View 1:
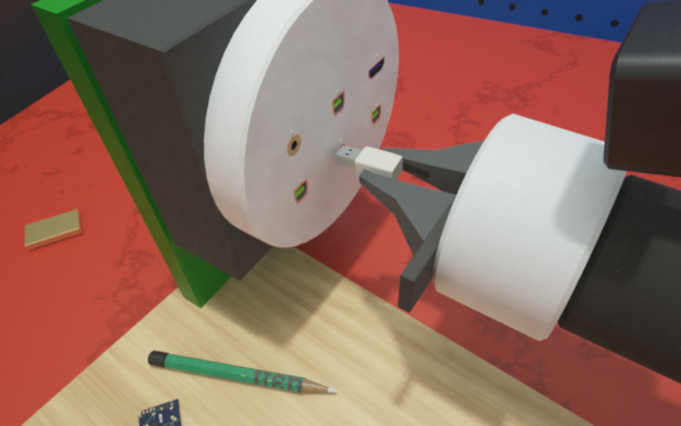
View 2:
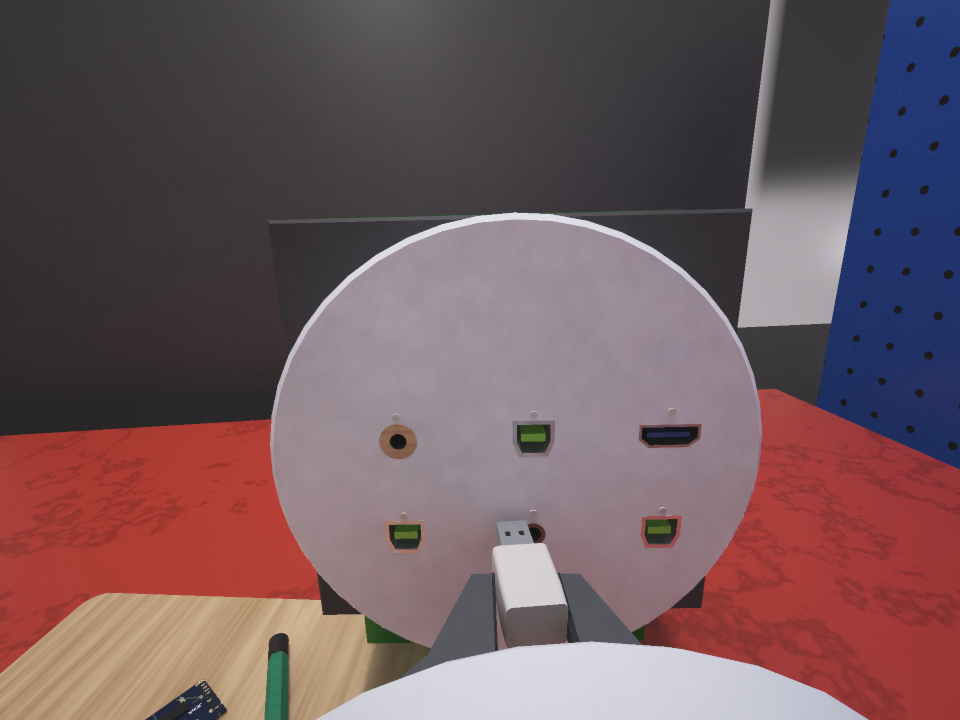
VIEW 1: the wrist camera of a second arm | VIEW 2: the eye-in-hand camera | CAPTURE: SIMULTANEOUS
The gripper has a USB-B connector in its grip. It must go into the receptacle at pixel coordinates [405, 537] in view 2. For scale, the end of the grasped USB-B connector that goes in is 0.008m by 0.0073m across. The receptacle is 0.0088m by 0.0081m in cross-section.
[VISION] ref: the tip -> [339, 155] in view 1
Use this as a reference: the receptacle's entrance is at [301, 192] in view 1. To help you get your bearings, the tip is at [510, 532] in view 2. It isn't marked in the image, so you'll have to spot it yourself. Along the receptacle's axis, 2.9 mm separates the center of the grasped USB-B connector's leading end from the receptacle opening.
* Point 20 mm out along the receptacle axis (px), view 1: [335, 207]

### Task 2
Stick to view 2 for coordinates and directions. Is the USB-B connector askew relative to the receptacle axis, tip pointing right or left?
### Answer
Left

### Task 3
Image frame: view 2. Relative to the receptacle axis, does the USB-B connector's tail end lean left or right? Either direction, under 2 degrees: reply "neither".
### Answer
Right

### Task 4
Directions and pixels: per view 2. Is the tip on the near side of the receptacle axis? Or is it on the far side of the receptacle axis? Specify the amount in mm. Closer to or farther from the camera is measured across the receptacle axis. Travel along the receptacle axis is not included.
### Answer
Near side, 5.8 mm

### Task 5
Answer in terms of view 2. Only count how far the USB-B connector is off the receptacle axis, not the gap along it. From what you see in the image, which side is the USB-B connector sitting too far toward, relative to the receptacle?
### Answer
The right

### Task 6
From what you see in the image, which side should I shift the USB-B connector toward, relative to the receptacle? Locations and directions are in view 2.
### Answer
The left
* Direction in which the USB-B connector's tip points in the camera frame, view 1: [-0.88, -0.29, 0.37]
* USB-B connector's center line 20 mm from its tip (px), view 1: [375, 165]

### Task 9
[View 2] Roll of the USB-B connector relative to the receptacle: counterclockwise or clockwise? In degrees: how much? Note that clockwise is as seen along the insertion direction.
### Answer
Clockwise, 1 degree

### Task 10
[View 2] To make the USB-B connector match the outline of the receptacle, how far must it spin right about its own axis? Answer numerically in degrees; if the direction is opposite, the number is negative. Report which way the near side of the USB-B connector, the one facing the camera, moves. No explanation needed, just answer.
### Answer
-1
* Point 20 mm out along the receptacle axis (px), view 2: [392, 591]
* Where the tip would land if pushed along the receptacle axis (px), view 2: [510, 526]
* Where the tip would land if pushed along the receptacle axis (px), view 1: [334, 153]

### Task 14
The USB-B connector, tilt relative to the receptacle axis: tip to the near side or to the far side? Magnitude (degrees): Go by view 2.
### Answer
Far side, 3 degrees

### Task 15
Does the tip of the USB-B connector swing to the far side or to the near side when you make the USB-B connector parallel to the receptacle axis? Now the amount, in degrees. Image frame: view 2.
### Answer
Near side, 3 degrees
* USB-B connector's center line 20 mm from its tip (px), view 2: [525, 585]
